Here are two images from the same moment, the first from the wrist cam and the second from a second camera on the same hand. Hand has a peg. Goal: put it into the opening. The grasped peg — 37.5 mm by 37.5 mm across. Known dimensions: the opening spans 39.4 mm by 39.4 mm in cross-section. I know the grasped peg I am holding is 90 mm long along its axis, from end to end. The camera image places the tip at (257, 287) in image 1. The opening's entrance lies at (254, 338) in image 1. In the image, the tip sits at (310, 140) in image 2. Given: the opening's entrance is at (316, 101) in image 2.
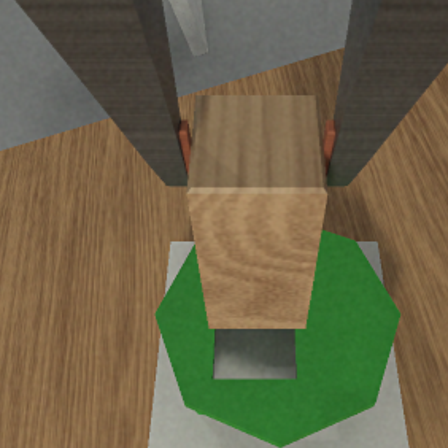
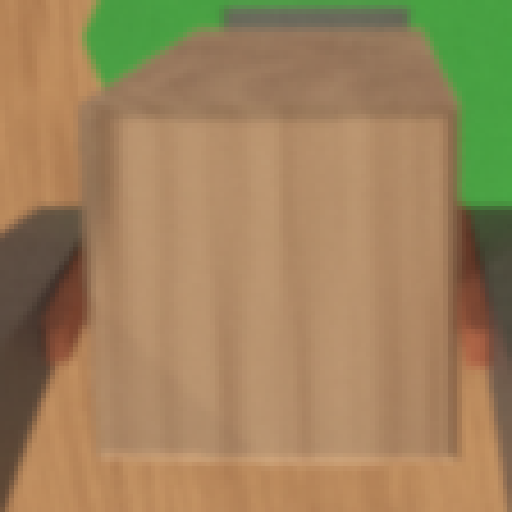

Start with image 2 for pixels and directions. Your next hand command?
Shift the peg 1.1 mm to the left. Then slide it straight in.

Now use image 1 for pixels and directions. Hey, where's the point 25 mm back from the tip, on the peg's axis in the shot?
(257, 256)

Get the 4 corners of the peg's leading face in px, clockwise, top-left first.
(216, 250), (298, 250), (301, 327), (212, 327)

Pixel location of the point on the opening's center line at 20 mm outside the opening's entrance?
(254, 320)

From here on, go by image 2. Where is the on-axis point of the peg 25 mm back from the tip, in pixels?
(303, 168)

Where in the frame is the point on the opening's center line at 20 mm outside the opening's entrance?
(312, 113)

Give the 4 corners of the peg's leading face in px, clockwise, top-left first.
(204, 36), (414, 35), (415, 240), (209, 240)

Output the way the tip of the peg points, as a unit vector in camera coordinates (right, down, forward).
[-0.03, -0.04, 1.00]

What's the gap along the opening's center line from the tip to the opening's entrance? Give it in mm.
52.0 mm

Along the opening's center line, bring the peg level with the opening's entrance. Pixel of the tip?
(322, 102)

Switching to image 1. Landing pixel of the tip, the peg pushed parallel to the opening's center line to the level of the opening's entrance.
(257, 339)
